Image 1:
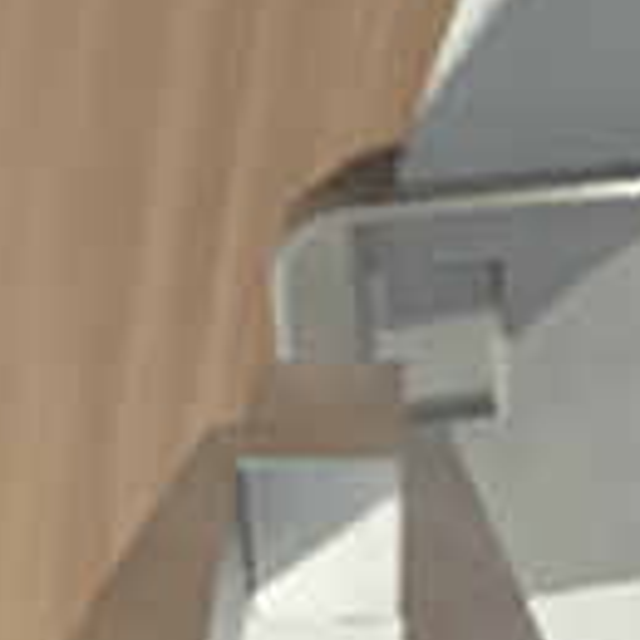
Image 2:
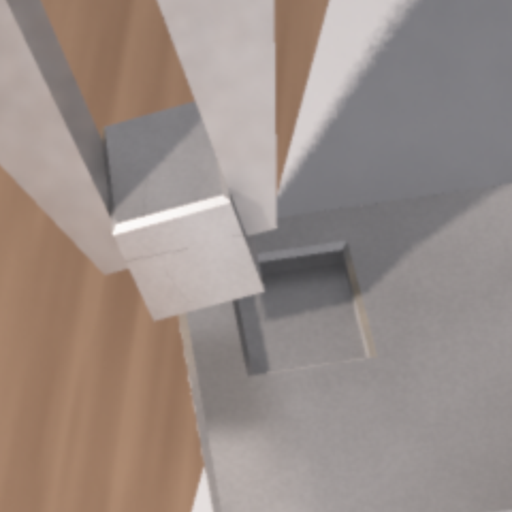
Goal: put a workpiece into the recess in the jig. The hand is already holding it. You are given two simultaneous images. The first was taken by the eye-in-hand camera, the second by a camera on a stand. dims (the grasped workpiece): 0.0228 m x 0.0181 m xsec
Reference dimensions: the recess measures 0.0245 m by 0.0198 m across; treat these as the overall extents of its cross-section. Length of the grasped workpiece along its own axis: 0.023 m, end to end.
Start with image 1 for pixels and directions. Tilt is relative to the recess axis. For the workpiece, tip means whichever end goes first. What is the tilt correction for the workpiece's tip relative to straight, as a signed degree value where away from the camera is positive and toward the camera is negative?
-3.2°

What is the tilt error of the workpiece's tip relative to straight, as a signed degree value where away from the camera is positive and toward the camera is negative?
+3.2°

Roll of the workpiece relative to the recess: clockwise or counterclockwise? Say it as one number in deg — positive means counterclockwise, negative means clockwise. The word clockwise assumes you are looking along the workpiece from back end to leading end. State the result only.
-1.3

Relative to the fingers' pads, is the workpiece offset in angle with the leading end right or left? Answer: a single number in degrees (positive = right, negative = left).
0.0

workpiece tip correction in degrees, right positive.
-11.0

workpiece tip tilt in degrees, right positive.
11.0
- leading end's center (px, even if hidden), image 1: (334, 433)
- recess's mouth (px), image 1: (430, 353)
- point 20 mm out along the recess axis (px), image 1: (462, 434)
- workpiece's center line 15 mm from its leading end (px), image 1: (327, 505)
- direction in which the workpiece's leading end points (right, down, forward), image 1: [0.00, -0.58, 0.82]
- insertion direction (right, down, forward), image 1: [-0.20, -0.57, 0.80]
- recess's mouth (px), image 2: (298, 306)
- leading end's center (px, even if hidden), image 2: (202, 256)
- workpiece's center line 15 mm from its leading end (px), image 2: (176, 194)
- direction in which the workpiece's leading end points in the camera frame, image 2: [0.23, 0.54, 0.81]
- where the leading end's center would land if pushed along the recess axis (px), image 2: (208, 320)
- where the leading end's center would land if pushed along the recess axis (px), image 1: (316, 368)

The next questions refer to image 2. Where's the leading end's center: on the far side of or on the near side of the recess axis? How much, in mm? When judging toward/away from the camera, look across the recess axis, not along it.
1.8 mm to the near side

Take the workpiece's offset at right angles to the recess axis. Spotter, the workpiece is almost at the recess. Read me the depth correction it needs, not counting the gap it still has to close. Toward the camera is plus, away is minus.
-1.8 mm
